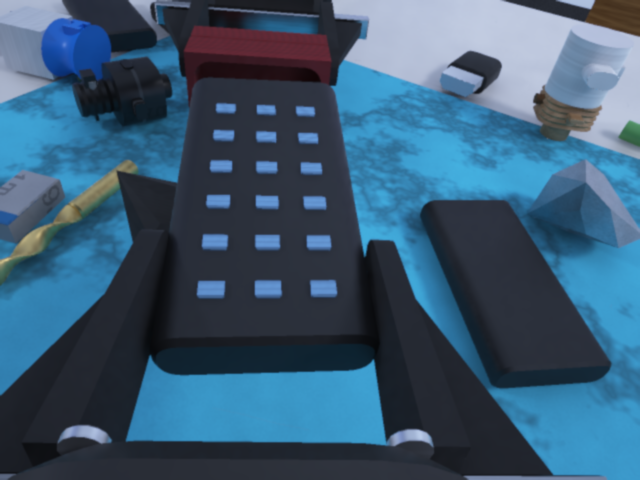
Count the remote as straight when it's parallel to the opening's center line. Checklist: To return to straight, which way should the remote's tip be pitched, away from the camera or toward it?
The tip should be pitched 8° away from the camera.
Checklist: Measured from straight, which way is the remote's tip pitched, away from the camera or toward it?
The tip is pitched 8° toward the camera.
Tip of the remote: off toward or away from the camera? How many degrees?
Toward, 8°
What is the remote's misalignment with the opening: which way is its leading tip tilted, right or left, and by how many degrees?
Left, 3 degrees
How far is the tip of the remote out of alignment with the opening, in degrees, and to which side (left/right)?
3 degrees, left
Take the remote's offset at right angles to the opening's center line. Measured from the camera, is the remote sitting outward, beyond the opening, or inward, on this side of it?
Inward
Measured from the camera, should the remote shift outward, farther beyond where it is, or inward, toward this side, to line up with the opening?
Outward
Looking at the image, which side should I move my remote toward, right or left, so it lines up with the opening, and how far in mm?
Left, 2.6 mm
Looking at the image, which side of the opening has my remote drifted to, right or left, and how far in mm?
Right, 2.6 mm
